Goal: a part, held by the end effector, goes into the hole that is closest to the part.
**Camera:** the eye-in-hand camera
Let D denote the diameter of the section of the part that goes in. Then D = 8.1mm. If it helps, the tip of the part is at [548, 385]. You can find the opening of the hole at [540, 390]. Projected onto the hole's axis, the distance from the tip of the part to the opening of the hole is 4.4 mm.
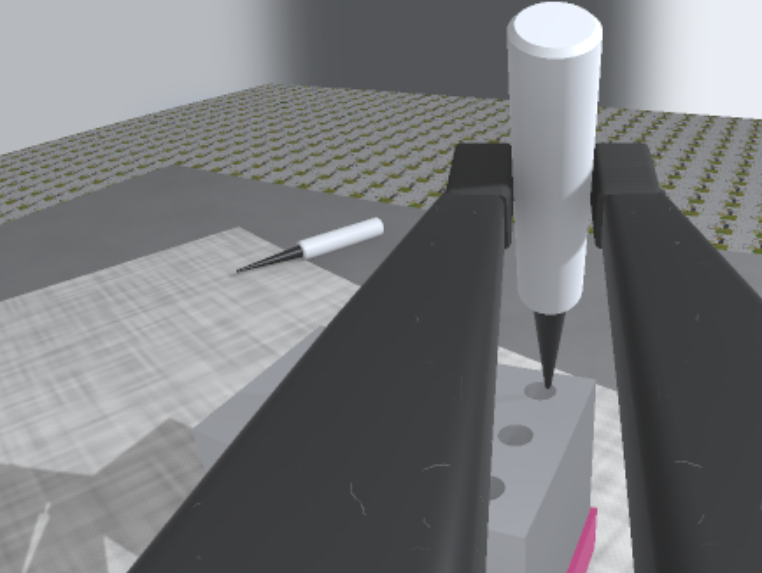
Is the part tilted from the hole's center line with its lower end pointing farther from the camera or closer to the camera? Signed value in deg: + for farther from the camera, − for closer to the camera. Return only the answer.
30
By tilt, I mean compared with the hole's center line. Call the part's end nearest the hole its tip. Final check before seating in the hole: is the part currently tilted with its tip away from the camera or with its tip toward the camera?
It is tilted with its tip 30° away from the camera.
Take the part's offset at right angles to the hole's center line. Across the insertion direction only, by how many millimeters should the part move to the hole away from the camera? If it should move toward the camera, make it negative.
+4.0 mm
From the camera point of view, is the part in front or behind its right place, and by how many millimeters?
In front, 4.0 mm
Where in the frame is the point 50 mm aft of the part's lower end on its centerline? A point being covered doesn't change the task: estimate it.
[550, 280]
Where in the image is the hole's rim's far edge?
[540, 381]
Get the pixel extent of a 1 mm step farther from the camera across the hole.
2.1
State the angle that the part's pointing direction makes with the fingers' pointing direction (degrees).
75°
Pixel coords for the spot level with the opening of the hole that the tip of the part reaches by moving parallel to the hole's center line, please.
[548, 399]
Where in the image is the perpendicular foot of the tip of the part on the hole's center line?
[540, 377]
